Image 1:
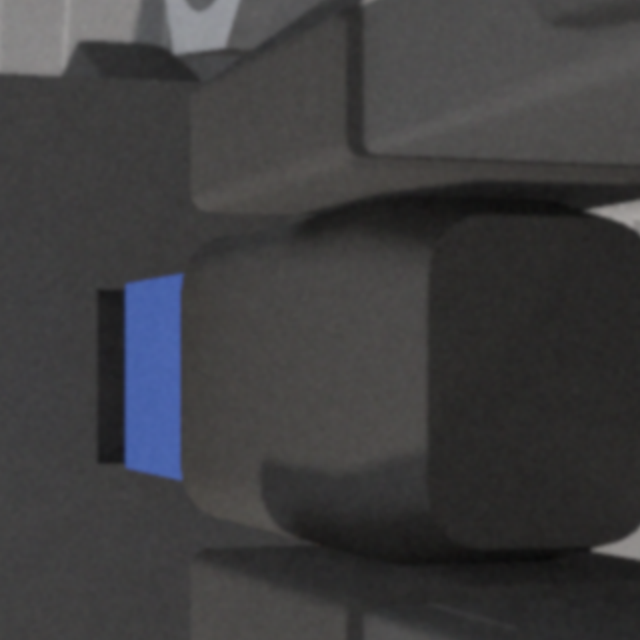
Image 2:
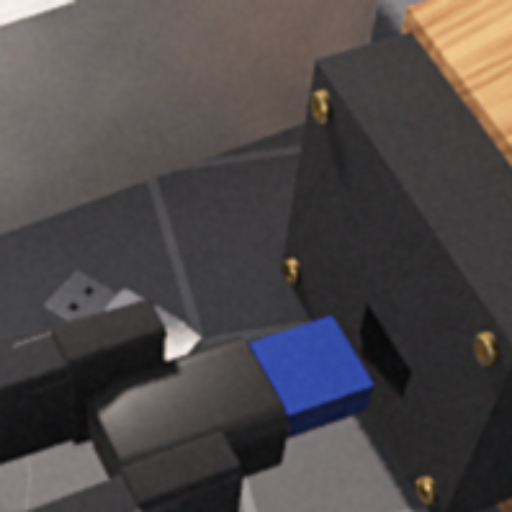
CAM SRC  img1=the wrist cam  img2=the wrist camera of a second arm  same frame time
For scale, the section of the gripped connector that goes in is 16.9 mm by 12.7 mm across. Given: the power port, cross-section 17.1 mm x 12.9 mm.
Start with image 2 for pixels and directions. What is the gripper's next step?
It's lined up and straight, so slide it straight in.
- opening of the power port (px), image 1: [159, 376]
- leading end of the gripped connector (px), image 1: [189, 375]
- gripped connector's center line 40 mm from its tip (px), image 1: [450, 380]
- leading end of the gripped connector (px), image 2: [348, 370]
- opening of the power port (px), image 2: [382, 358]
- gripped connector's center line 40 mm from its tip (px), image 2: [151, 438]
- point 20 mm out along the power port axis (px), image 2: [287, 392]
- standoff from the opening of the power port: 7.4 mm
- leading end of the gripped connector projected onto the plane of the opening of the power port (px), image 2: [382, 358]
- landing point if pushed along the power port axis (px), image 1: [159, 376]

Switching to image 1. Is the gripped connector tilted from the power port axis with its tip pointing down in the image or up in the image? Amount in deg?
up, 0.6°

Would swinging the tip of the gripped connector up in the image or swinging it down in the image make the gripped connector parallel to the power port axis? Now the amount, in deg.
down, 0.6°
